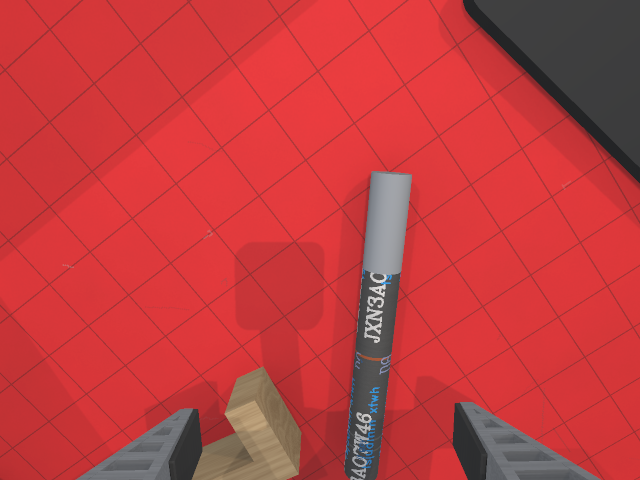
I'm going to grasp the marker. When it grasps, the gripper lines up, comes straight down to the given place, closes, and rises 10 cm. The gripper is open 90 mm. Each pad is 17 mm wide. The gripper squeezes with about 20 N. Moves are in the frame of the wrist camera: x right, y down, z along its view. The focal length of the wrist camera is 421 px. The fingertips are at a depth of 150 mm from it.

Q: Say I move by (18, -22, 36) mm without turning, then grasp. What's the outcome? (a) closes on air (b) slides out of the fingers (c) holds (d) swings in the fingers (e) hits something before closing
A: c
